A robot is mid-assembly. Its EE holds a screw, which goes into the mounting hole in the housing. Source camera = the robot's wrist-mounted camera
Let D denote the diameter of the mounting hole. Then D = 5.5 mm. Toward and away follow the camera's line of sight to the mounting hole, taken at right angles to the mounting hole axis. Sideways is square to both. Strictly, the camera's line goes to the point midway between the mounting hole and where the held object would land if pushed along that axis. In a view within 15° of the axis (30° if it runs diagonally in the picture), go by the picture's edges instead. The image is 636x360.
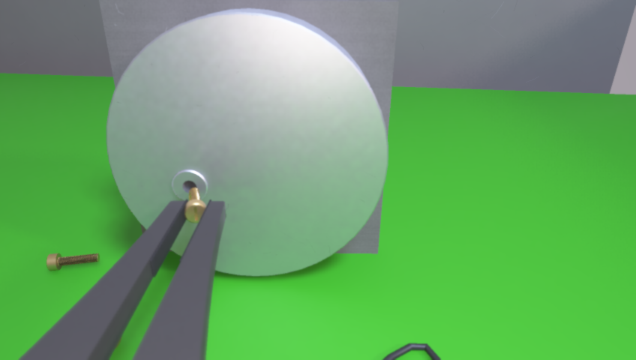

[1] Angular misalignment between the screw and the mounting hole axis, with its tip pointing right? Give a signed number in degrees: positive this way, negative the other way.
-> -12

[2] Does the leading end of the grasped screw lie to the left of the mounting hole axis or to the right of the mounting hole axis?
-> Right

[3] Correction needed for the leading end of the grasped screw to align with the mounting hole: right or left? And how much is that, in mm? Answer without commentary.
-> 2.5 mm left

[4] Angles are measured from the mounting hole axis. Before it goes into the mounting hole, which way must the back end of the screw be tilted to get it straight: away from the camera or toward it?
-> The back end must be tilted 13° away from the camera.

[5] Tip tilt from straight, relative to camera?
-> 13° away from the camera.
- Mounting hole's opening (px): (189, 186)
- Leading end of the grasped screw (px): (194, 192)
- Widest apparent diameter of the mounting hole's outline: 15 px
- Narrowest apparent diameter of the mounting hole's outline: 12 px
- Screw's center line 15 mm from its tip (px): (195, 207)
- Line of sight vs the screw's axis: 21°
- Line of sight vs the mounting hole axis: 30°

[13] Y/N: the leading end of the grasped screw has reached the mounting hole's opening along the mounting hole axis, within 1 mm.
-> Yes
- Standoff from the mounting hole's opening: 0.7 mm
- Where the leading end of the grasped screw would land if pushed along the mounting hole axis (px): (194, 191)
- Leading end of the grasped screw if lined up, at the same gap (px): (189, 187)
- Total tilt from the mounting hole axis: 17°
